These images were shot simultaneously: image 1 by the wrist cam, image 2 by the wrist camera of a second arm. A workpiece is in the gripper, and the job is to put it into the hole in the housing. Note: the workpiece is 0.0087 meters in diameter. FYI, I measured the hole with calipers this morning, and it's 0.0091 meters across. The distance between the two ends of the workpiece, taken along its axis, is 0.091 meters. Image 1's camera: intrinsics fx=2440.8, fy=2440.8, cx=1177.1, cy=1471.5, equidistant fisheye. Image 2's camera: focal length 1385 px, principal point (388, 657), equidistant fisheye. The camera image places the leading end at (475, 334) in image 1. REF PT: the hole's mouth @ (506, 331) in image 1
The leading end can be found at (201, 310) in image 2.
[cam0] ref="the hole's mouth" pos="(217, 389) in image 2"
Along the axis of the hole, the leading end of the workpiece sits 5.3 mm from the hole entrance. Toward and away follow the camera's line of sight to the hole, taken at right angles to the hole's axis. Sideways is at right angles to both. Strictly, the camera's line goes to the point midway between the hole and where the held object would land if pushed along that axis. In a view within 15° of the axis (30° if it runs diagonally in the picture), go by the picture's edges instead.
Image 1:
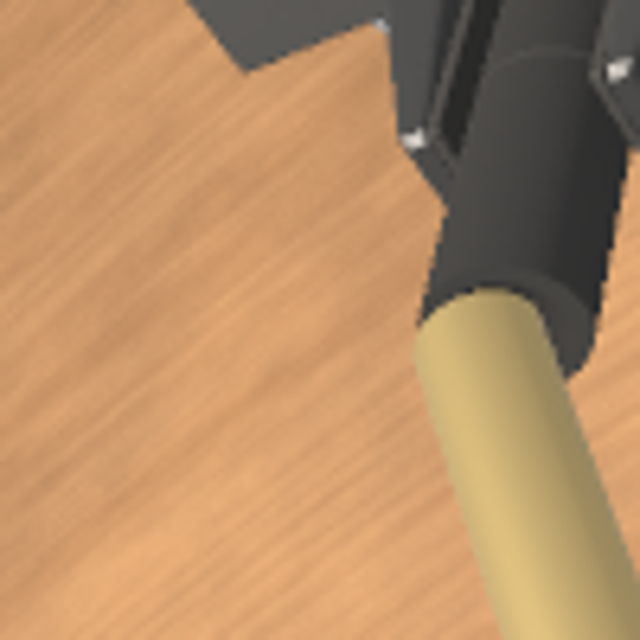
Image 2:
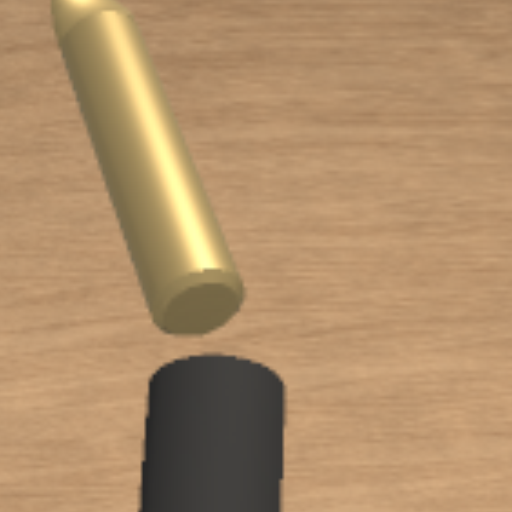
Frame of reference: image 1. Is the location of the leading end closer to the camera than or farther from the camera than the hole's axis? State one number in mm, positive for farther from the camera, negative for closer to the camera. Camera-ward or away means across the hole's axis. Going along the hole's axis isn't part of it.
-4.6
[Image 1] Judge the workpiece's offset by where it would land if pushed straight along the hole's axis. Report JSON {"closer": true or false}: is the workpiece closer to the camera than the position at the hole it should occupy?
{"closer": true}
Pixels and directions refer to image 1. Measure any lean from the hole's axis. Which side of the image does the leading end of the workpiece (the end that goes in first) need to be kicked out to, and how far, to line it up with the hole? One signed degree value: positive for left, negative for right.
-19.8°
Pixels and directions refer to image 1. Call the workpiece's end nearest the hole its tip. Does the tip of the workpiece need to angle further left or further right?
Further right
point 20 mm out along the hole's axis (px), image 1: (462, 549)
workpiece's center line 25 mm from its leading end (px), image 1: (565, 595)
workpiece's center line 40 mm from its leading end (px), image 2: (101, 43)
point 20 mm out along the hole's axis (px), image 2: (229, 209)
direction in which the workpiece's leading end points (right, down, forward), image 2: [0.34, 0.85, -0.39]
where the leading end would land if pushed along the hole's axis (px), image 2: (197, 362)
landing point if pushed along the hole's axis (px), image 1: (487, 279)
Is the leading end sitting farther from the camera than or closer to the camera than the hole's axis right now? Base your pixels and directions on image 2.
closer
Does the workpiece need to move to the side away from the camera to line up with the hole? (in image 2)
Yes
